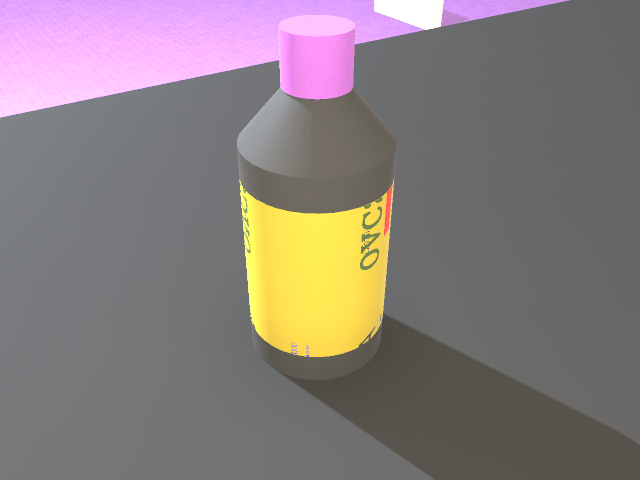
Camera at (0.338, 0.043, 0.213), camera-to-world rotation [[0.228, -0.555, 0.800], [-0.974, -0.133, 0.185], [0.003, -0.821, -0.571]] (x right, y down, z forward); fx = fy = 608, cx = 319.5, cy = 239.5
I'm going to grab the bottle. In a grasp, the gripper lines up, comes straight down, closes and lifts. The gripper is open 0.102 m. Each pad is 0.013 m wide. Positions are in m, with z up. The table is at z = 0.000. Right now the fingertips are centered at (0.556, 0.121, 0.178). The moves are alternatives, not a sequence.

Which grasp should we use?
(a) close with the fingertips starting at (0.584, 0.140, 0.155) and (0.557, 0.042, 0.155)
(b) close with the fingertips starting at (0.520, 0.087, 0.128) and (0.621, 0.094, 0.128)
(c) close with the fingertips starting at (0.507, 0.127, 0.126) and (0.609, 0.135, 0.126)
(b)
